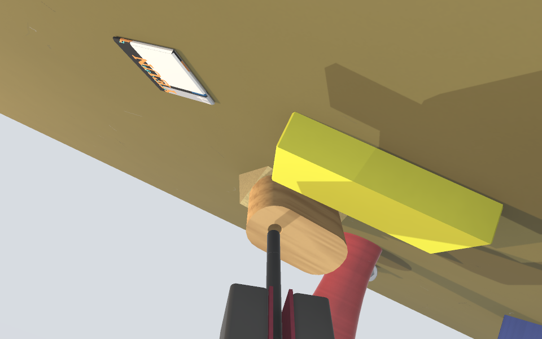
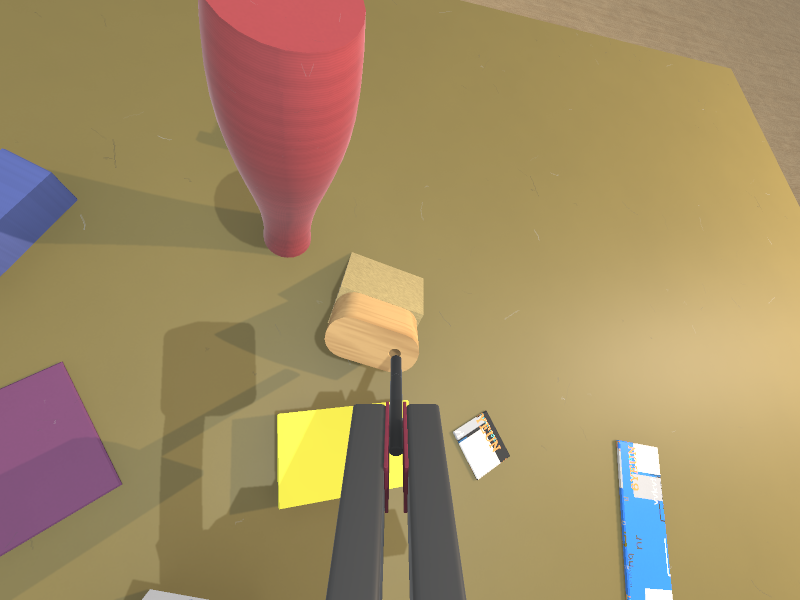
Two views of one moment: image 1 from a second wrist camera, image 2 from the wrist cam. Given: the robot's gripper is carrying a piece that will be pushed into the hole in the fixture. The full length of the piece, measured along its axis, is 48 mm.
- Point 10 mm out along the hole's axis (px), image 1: (275, 246)
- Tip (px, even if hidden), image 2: (396, 358)
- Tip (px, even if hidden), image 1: (273, 234)
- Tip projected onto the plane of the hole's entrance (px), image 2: (396, 354)
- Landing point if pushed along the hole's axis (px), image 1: (273, 228)
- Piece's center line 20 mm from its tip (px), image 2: (396, 391)
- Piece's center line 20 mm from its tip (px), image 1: (273, 271)
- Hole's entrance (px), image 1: (275, 229)
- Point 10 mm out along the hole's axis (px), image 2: (394, 368)
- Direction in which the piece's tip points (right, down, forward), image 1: [0.01, -0.49, 0.87]
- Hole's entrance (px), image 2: (394, 353)
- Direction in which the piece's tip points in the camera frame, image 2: [0.01, -0.49, 0.87]
